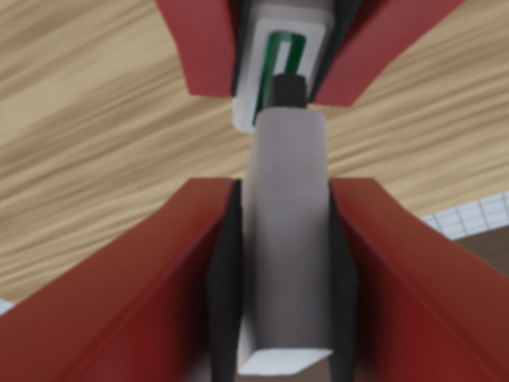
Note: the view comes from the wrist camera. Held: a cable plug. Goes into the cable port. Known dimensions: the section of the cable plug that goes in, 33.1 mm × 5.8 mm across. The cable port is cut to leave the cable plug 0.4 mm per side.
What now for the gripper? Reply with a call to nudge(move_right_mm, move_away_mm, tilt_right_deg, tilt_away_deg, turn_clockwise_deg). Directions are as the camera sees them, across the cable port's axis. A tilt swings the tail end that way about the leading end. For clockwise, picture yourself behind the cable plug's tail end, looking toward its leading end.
nudge(-0.3, 0.1, 0, 0, 0)
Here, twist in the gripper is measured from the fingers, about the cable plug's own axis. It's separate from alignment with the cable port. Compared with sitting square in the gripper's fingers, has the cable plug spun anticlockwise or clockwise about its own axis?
Clockwise
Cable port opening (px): (275, 87)
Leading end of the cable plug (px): (277, 122)
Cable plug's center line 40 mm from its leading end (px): (278, 332)
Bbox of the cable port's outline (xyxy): [250, 30, 308, 129]
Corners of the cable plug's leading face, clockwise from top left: (273, 71), (308, 74), (280, 160), (253, 158)
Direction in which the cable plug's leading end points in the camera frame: [-0.01, -0.95, 0.31]
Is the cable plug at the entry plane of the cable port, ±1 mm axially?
No
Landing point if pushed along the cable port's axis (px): (277, 87)
